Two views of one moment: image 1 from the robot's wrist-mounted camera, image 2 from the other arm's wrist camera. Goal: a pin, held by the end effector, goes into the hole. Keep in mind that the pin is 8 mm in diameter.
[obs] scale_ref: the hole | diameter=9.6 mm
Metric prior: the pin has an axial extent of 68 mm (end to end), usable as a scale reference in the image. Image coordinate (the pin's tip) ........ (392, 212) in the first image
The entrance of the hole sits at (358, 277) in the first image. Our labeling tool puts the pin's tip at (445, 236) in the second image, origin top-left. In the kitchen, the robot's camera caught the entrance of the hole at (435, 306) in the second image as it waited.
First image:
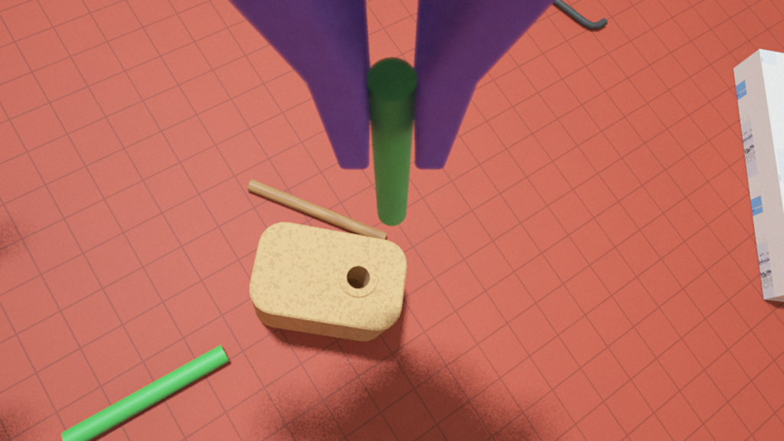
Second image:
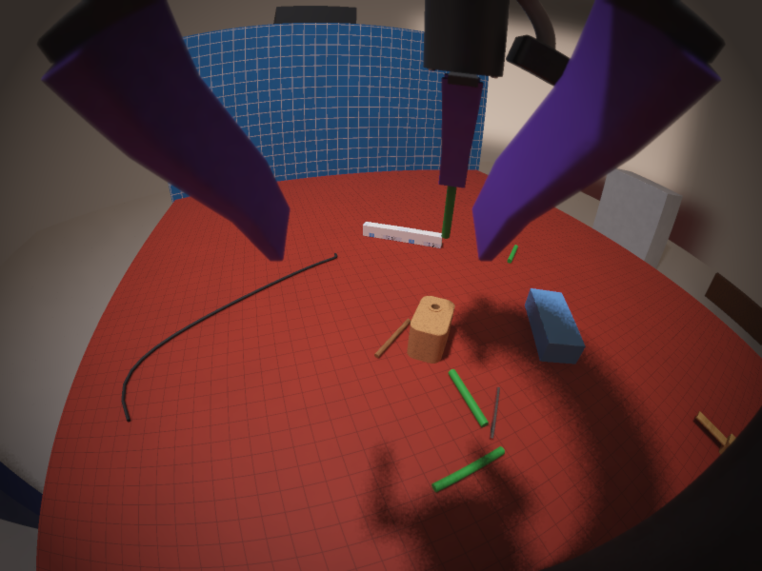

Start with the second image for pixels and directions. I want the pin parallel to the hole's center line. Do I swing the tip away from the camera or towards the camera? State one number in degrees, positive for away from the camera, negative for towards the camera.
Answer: -10
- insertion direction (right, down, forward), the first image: [-0.17, 0.30, 0.94]
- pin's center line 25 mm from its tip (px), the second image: (448, 213)
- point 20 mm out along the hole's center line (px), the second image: (438, 291)
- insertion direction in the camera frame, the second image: [-0.03, 0.82, 0.56]
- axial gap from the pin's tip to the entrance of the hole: 82.1 mm
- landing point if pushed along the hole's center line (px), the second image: (434, 306)
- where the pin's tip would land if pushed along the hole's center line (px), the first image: (356, 275)

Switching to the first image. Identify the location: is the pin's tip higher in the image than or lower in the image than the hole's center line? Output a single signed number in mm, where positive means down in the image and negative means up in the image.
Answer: -0.7

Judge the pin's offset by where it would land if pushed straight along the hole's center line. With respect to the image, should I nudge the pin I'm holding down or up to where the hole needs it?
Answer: down

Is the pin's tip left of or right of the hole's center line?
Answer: left
